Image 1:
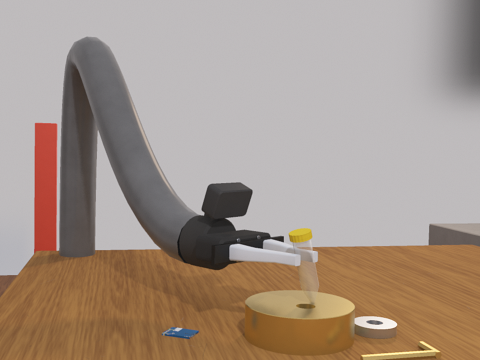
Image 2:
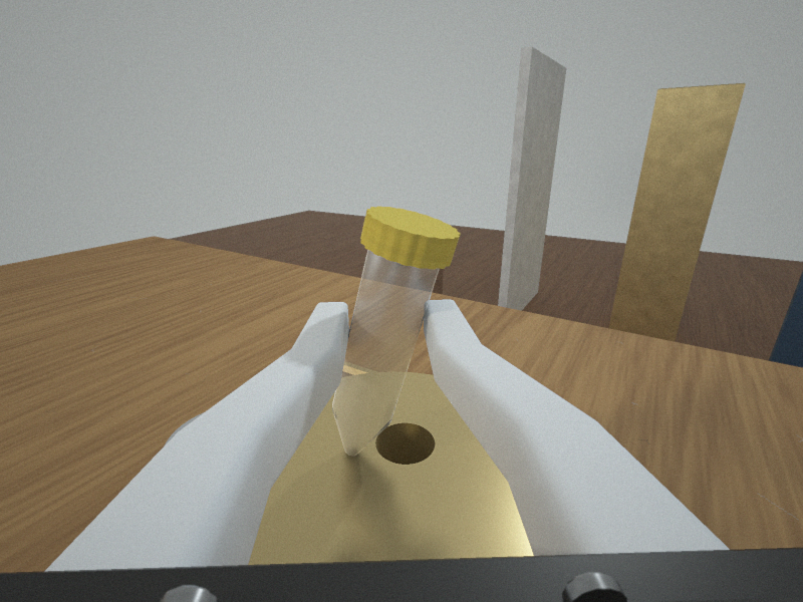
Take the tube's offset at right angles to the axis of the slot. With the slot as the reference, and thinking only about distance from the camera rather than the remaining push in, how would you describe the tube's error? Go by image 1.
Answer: Further from the camera than the target

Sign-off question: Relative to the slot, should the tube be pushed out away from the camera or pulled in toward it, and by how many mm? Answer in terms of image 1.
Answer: In toward the camera, 16.7 mm

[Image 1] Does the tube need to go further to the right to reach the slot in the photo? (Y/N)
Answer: N

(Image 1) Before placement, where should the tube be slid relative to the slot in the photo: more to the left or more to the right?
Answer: It should be slid more to the left.

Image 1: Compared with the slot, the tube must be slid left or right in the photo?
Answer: Left

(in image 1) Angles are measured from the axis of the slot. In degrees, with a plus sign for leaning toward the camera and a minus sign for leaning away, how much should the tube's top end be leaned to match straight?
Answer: -10°

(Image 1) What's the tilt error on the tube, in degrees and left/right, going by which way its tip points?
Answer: 11° right

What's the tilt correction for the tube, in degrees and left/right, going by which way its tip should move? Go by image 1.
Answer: 11° left

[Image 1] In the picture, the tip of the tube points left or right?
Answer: right
